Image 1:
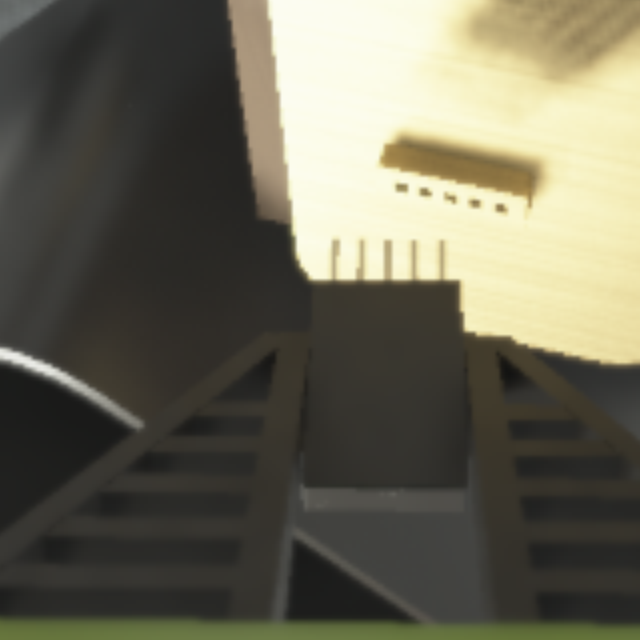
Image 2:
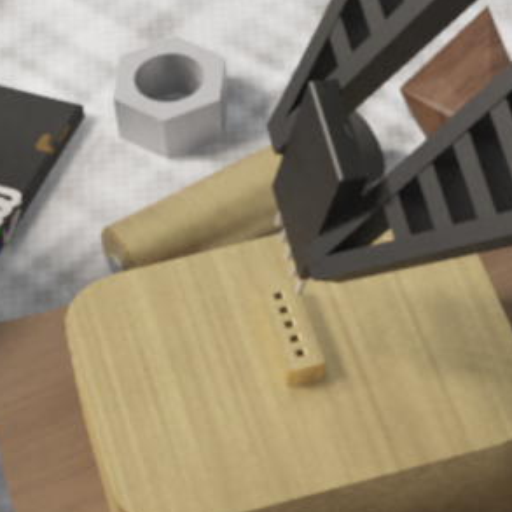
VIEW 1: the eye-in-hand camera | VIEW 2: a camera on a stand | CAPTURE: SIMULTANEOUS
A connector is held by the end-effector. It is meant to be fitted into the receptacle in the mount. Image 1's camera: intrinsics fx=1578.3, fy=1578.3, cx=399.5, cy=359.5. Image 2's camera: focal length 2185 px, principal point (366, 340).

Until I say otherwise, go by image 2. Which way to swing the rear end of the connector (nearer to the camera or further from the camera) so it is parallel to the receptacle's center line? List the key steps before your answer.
Leading end at (288, 258)
30 mm back along its center line: (337, 133)
If it were straight, that would be at (274, 88)
The difference has a component of 39.9 px nearer to the camera
At about 6.0 px/mm, that's 39.9 / 6.0 = 6.6 mm
Its rear end leans asin(6.6 / 30) = 13° that way, so its leading end points further from the camera
Answer: Further
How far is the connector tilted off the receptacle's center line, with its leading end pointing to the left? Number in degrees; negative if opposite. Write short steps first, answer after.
Leading end at (288, 258)
30 mm back along its center line: (337, 133)
If it were straight, that would be at (274, 88)
The difference has a component of 58.4 px to the right
At about 8.55 px/mm, that's 58.4 / 8.55 = 6.8 mm
Its rear end leans asin(6.8 / 30) = 13° that way, so its leading end points to the left
Answer: 13
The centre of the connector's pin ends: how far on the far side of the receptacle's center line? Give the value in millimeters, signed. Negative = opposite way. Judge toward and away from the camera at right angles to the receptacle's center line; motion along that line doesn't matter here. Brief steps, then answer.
Image 2: leading end at (288, 258), receptacle at (289, 323)
Image 1: leading end at (388, 241), receptacle at (450, 198)
Let g be the gap along the axis, d the offset away from image 2's camera, and s the offset to the right in image 2
s ≈ 0.5 mm
In image 2 it looks 8.4 mm out along the axis: 0.65 g + 0.76 d = 8.4
In image 1 it looks -4.4 mm across the axis (right is positive): -1.0 d + 0.04 s = -4.4
Solving: g = 7.8 mm, d = 4.4 mm
Answer: 4.4
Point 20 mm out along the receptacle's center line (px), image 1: (395, 362)
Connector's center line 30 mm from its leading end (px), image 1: (385, 489)
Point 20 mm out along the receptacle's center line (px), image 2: (281, 218)
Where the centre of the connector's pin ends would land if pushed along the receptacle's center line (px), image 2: (291, 297)
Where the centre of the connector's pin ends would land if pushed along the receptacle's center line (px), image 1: (410, 180)
